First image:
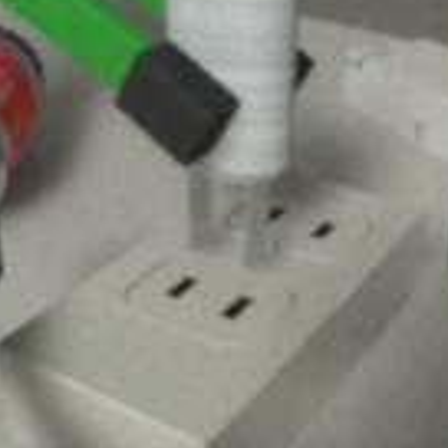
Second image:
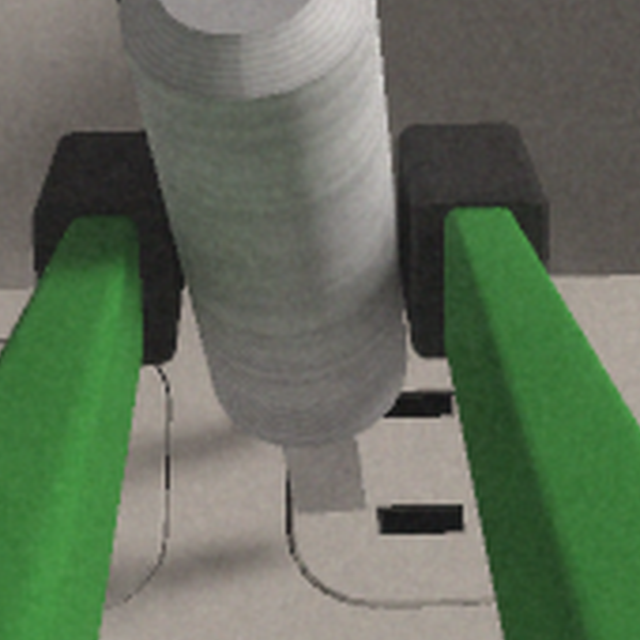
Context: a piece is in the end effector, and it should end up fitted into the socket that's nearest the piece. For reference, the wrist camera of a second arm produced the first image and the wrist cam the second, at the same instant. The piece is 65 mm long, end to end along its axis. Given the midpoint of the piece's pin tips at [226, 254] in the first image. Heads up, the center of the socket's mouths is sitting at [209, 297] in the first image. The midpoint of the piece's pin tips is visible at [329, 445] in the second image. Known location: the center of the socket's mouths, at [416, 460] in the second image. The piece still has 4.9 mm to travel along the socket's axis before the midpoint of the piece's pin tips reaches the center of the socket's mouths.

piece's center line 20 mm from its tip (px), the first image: [228, 157]
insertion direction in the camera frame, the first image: [0.00, 0.85, 0.52]
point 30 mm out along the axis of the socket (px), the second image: [430, 261]
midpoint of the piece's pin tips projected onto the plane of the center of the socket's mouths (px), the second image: [329, 474]
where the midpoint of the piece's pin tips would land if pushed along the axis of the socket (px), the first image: [226, 276]
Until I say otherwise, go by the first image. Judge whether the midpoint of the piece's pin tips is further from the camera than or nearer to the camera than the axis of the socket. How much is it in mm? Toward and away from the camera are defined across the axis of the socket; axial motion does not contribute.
8 mm further
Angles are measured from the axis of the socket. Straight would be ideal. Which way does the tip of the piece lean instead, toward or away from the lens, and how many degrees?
Toward the lens, 6°
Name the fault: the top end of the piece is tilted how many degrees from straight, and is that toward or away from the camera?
6 degrees away from the camera
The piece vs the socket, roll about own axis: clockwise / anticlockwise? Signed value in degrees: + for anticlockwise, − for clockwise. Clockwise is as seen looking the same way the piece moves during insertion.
0
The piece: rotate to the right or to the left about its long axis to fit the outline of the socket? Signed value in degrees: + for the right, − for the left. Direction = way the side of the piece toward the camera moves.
0
